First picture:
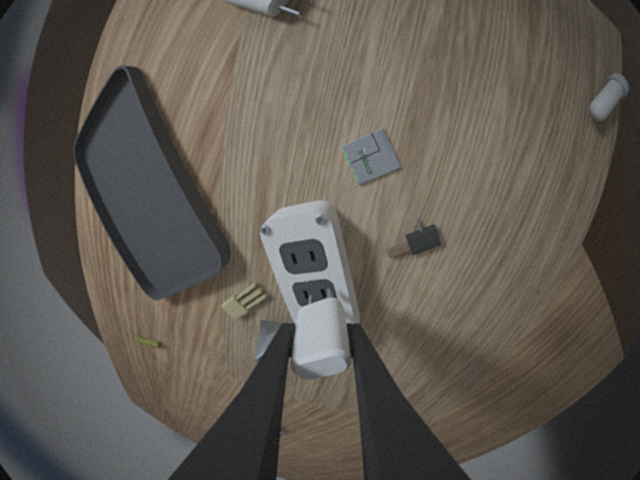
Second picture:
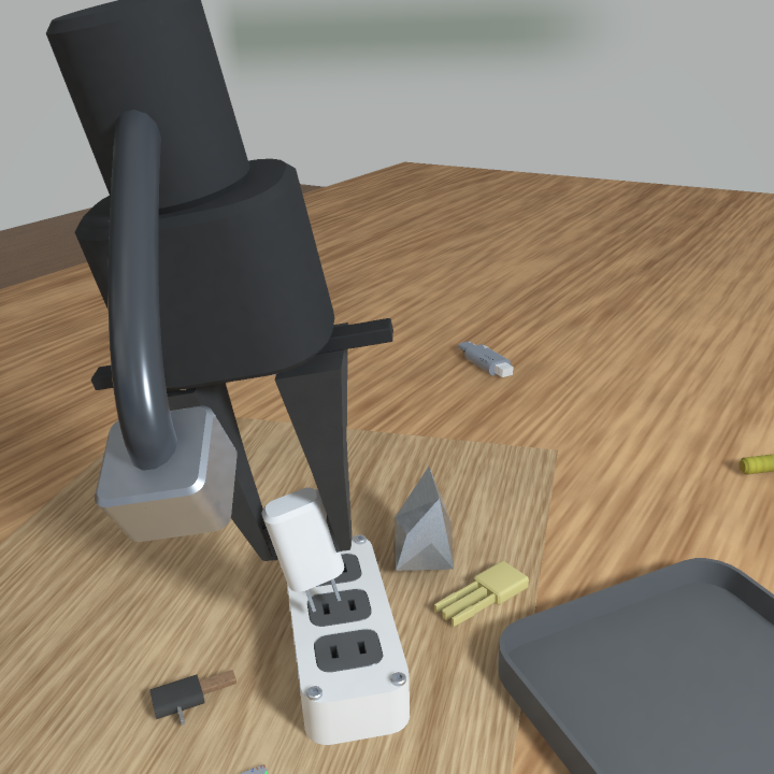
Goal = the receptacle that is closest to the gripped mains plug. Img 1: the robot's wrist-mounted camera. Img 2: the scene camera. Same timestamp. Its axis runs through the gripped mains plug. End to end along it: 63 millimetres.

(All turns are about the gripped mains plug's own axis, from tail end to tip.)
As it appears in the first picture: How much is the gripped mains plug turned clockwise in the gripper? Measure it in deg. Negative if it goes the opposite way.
-23

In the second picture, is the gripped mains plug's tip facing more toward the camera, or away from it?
away
